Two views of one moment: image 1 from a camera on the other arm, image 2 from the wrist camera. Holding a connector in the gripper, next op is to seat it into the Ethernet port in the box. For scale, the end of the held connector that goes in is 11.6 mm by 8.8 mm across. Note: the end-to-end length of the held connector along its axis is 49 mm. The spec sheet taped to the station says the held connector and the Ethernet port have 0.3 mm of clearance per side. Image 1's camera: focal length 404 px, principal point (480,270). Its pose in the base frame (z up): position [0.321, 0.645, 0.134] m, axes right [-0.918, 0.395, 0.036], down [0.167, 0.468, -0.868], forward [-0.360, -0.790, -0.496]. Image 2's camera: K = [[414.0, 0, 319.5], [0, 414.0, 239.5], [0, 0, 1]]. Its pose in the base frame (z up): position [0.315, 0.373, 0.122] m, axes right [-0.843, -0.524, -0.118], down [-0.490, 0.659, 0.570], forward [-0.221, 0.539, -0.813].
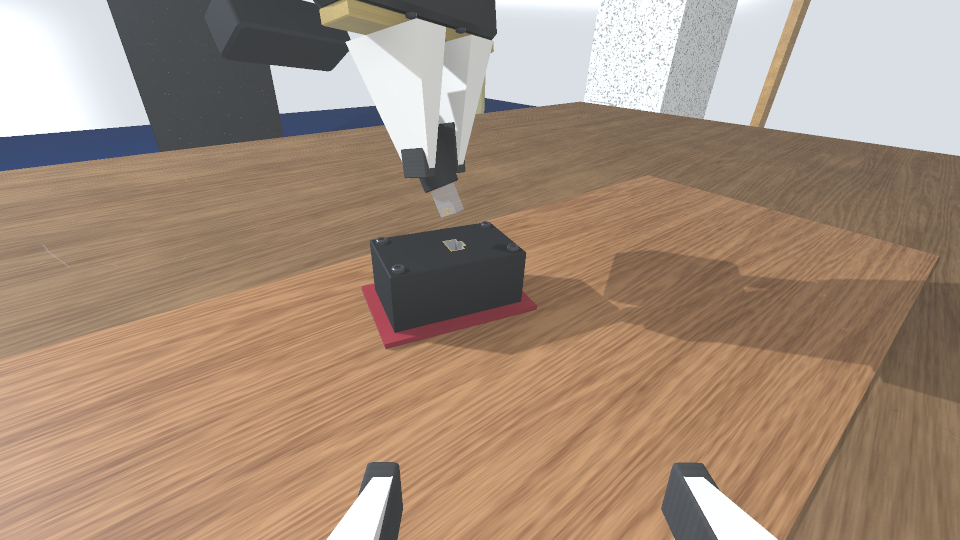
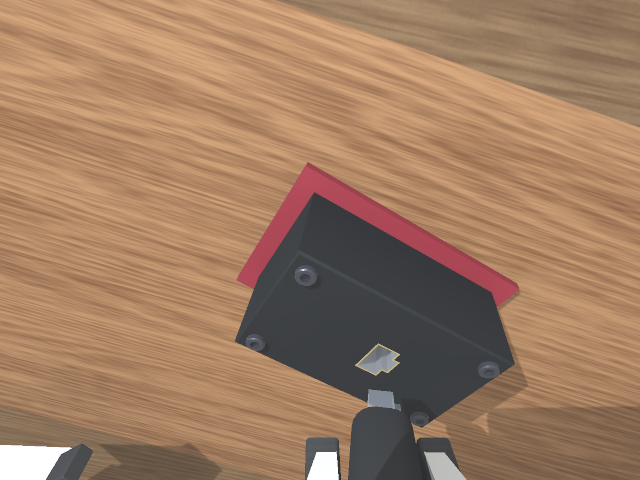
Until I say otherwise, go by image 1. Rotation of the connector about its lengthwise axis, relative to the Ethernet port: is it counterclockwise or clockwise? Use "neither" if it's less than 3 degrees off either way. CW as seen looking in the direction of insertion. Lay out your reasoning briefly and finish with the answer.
Across its tip, its midline runs from (445,216) to (460,211)
Matched to the Ethernet port, that would run from (449,214) to (455,213)
So it's rolled about 30° counterclockwise
So: counterclockwise

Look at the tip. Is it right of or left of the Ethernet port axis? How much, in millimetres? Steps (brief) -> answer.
Tip at (452,213), Ethernet port at (453,245)
Gap along the axis ≈ 17.9 mm
Pushed straight in, it lands at (452,244)
Its miss has a component of 0.8 px left
Scale that way ≈ 1.82 px/mm
Offset = 0.8 / 1.82 = 0.4 mm
So: left, 0.4 mm

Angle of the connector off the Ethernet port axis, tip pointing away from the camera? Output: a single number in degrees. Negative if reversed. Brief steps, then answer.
If it were straight, the connector would be seen about 68° from end-on
It's seen about 86° from end-on
Its rear end leans 86 - 68 = 18° away from the camera, so its tip points towards the camera
So: -18

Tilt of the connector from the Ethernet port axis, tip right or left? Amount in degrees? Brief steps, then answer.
Tip at (452,213)
20 mm back along its center line: (438,177)
If it were straight, that would be at (452,176)
The difference has a component of 14.9 px left
At about 1.96 px/mm, that's 14.9 / 1.96 = 7.6 mm
Its rear end leans asin(7.6 / 20) = 22° that way, so its tip points right
So: right, 22 degrees

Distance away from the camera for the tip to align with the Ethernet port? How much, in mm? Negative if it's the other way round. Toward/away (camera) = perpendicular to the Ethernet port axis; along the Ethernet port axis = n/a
-1.1

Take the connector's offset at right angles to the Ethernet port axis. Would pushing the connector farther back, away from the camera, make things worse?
Yes
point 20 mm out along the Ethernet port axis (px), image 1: (453,210)
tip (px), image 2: (379,410)
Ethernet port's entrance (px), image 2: (377,359)
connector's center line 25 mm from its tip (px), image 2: (382,469)
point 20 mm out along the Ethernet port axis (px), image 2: (376,418)
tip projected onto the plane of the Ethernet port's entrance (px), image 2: (379,358)

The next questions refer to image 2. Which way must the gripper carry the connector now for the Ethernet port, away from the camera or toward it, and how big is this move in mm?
Away from the camera, 1.0 mm.

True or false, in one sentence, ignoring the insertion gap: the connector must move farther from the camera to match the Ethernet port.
True, it must move farther from the camera.
